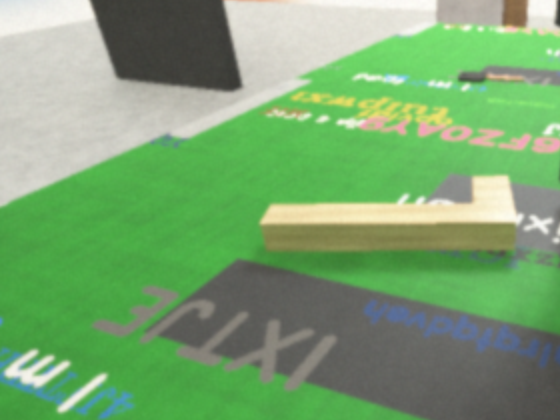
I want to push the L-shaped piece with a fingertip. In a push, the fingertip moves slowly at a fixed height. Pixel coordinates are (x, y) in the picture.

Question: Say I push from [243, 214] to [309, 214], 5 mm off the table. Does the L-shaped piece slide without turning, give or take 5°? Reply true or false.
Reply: true
